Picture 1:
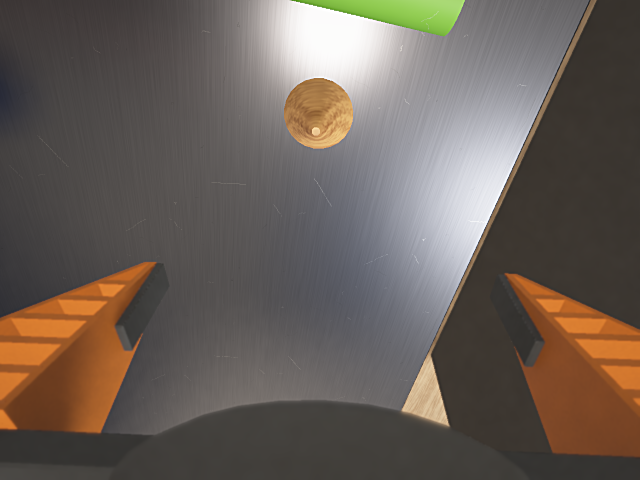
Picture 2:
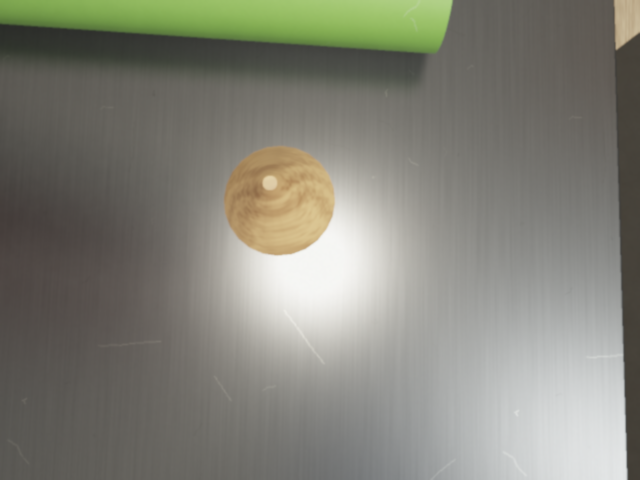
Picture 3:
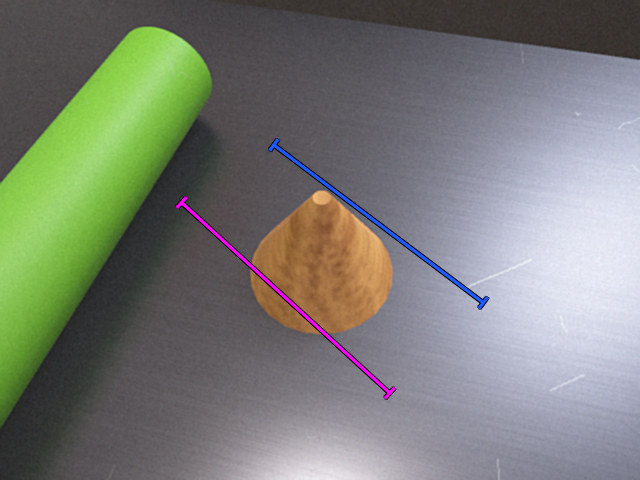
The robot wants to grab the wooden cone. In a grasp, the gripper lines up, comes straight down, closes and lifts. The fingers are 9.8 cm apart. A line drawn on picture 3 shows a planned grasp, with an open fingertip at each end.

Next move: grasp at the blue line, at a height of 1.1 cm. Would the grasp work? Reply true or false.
false
